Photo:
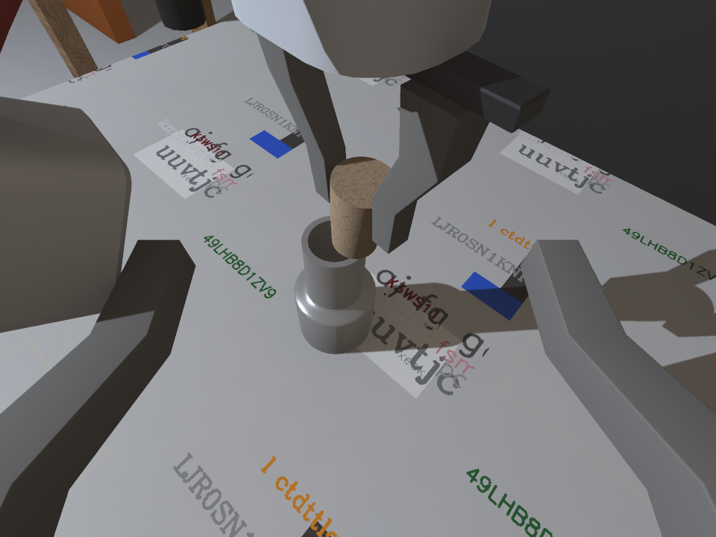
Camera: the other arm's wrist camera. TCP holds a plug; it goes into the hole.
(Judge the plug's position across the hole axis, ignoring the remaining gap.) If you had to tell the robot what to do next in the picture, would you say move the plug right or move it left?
I'd say move it left.
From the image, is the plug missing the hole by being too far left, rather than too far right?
No
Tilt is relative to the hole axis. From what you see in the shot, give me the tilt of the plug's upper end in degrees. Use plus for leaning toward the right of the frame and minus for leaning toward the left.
4°
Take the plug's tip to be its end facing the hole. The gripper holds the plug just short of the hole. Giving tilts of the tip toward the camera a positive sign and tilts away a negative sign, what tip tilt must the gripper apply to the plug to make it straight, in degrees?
+4°
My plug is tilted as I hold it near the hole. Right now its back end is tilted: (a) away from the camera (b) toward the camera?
b
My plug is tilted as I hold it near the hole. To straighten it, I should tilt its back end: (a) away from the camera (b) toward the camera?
a
